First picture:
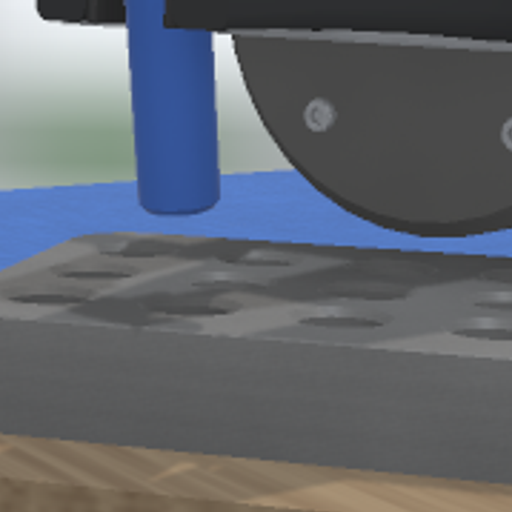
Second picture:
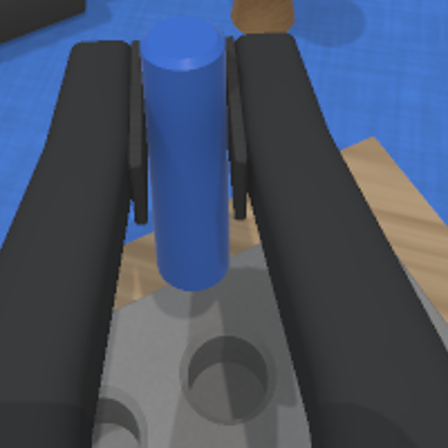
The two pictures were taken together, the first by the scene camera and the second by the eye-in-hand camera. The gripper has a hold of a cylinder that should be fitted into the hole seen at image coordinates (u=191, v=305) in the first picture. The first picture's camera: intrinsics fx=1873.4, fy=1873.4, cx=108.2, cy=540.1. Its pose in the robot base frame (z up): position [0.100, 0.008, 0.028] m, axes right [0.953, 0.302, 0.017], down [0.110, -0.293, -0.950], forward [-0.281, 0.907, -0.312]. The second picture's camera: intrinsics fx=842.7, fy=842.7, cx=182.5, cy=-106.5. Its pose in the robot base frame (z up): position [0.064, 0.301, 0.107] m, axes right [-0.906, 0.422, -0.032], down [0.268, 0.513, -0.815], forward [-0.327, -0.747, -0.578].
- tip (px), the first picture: (180, 207)
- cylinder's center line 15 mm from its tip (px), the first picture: (173, 88)
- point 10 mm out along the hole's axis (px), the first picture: (193, 230)
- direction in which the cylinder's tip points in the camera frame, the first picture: [0.07, 0.91, 0.41]
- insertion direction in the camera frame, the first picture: [-0.02, 0.95, 0.31]
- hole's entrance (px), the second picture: (227, 372)
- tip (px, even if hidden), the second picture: (193, 263)
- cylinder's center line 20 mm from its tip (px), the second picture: (188, 160)
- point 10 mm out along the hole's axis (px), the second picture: (227, 337)
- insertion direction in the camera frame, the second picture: [0.03, 0.82, 0.58]
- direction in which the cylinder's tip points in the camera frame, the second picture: [0.04, 0.89, 0.46]
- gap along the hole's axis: 14.3 mm
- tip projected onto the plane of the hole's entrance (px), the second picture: (195, 316)
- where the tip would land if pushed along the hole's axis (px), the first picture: (176, 318)
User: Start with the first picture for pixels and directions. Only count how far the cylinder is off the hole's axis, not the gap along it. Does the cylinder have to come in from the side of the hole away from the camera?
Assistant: No
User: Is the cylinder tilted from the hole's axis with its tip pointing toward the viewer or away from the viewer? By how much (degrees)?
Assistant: away, 7 degrees
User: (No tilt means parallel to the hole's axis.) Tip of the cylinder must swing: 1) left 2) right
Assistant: 1
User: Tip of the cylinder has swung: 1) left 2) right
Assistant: 2
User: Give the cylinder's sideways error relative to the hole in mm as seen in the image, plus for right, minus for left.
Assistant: -1.9 mm
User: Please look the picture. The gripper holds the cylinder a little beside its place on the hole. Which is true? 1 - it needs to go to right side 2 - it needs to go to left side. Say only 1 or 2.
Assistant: 1
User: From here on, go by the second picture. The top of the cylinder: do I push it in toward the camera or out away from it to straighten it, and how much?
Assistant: In toward the camera, 8 degrees
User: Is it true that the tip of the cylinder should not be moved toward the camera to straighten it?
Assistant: Yes
